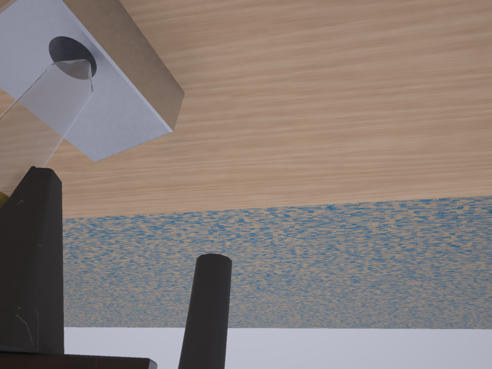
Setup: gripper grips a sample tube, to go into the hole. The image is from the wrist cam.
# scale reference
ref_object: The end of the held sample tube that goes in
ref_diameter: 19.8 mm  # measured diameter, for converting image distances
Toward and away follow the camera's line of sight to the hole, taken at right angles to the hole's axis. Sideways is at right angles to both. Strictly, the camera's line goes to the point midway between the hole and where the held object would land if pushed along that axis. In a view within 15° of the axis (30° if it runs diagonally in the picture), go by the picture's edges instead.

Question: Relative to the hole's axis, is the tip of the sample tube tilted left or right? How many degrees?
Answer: 0 degrees
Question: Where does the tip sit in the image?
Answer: (85, 63)
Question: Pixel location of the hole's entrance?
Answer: (73, 59)
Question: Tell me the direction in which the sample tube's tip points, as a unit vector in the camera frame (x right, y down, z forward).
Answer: [0.03, -0.78, 0.63]
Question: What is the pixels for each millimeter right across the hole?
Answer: 2.5
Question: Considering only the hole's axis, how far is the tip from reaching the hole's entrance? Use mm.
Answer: 3 mm
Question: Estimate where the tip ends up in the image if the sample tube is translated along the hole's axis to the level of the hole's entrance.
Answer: (87, 60)
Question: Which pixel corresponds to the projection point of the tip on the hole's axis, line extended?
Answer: (70, 62)
